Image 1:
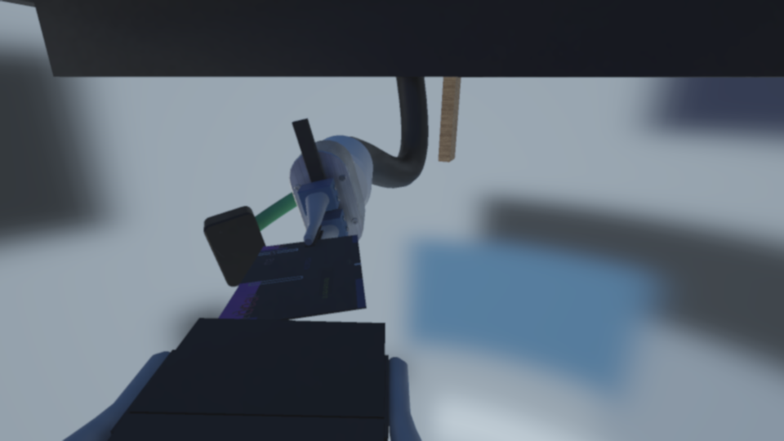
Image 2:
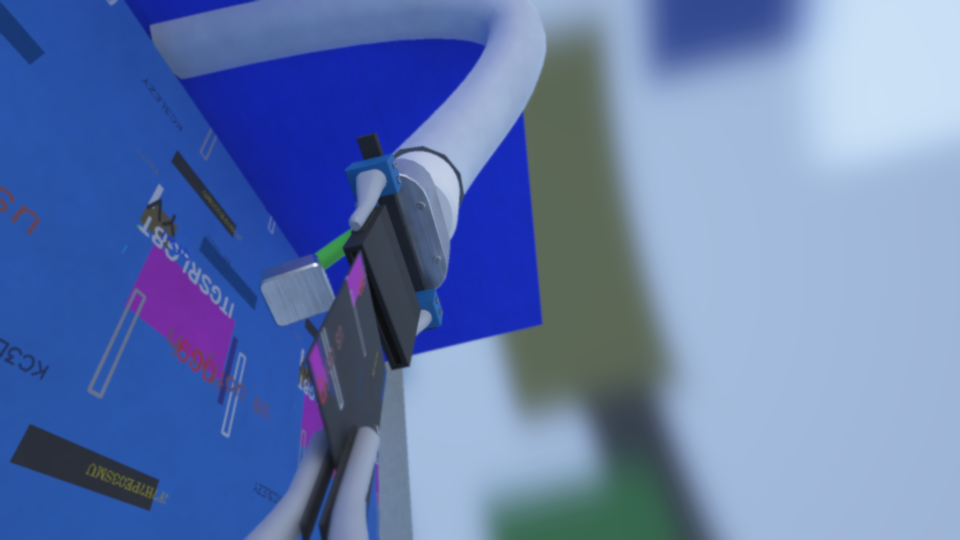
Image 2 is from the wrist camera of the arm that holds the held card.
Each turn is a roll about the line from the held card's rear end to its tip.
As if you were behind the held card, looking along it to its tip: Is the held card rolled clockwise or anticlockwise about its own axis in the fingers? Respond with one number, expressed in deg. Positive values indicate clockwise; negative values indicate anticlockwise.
-8
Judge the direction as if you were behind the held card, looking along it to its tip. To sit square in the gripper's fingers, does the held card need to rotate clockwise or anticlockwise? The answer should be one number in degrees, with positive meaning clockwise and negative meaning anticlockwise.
+8
